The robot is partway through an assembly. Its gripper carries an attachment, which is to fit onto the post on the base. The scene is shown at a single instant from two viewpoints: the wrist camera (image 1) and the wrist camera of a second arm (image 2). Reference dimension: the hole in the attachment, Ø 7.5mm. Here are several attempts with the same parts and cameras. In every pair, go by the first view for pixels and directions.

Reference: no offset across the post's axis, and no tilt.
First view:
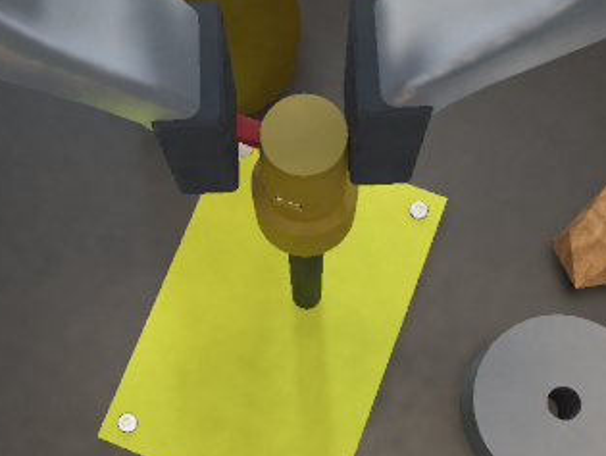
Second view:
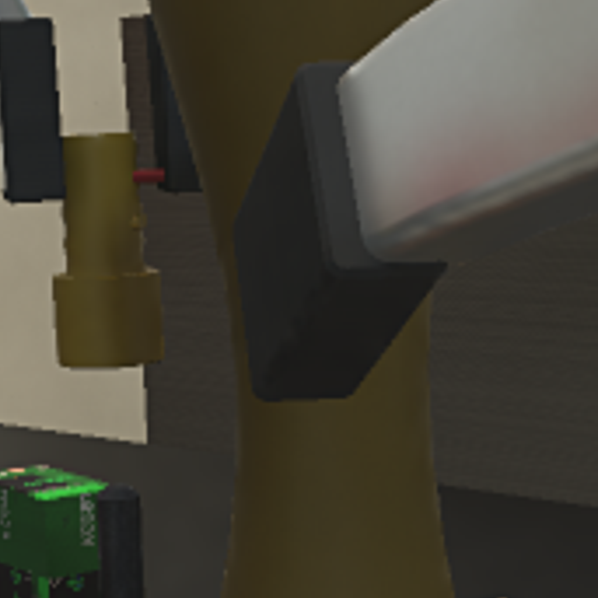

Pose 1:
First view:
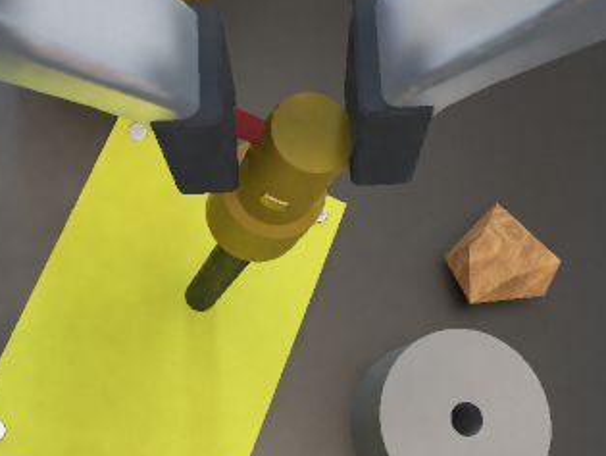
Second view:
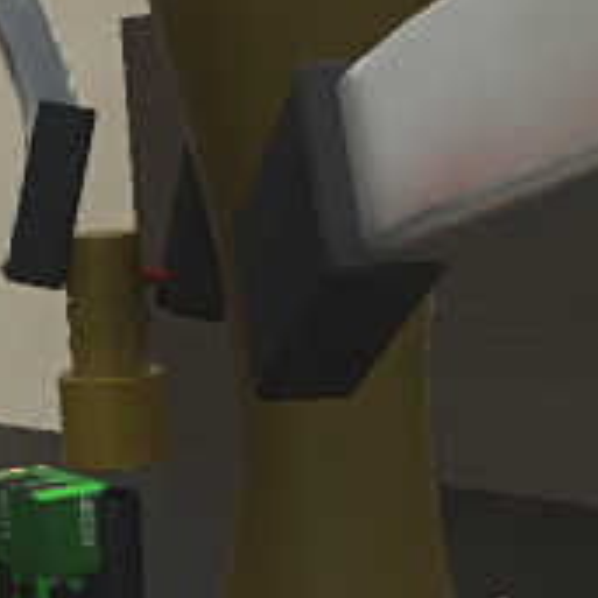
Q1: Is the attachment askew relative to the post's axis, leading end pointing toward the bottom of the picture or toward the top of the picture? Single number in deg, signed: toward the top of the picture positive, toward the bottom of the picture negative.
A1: -1.9
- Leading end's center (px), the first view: (254, 214)
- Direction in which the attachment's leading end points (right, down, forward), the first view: [-0.22, 0.31, 0.92]

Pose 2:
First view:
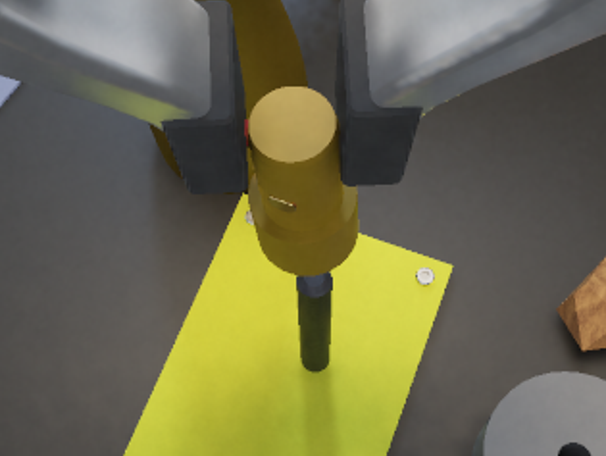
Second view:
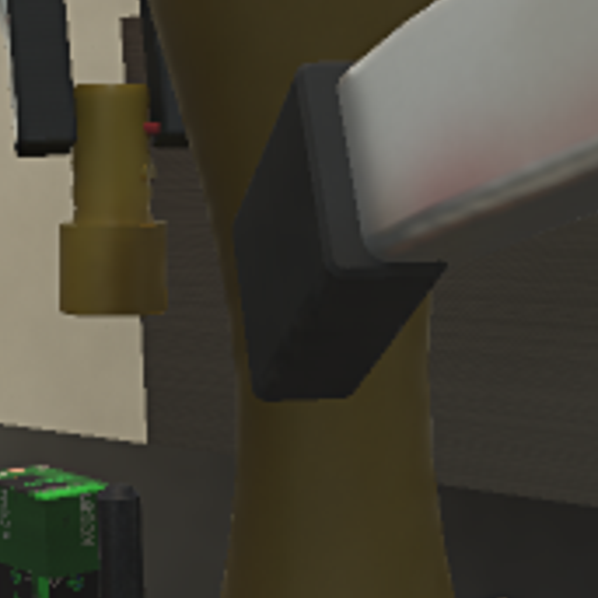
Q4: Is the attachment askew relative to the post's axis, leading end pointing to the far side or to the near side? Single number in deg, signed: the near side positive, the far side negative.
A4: -0.1
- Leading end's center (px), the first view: (307, 229)
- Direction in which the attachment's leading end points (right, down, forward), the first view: [0.11, 0.42, 0.90]
